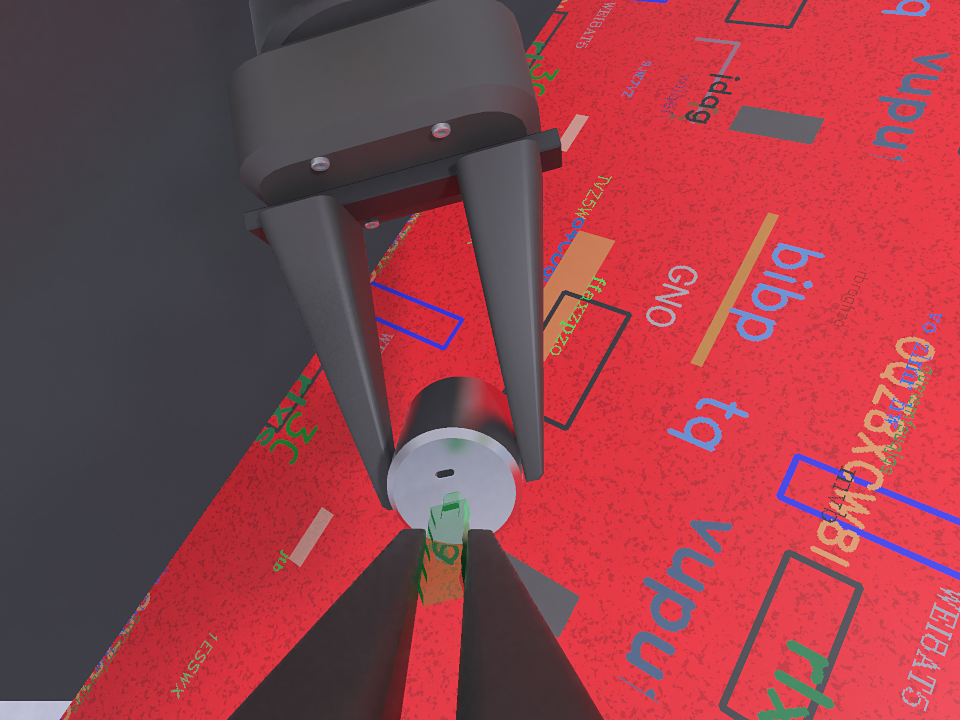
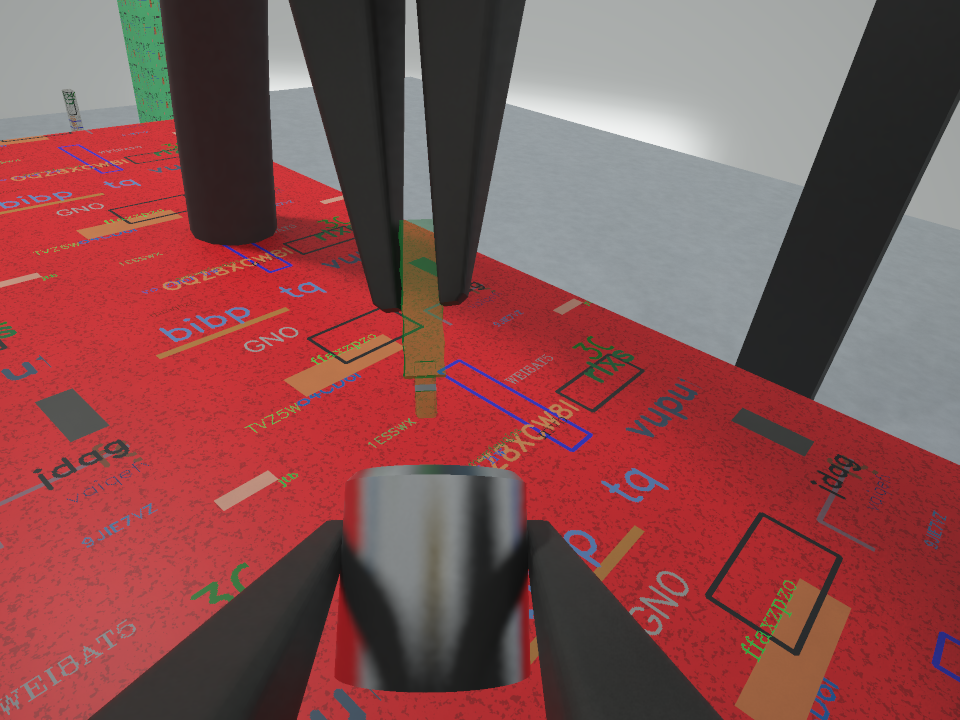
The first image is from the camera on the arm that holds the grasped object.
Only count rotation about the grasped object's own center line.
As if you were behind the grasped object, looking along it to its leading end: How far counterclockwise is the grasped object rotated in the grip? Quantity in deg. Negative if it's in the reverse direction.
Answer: 15.5
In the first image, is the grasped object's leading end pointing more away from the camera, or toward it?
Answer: away
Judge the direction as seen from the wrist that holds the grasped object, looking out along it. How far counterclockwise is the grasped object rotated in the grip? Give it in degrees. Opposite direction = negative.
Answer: 15.5
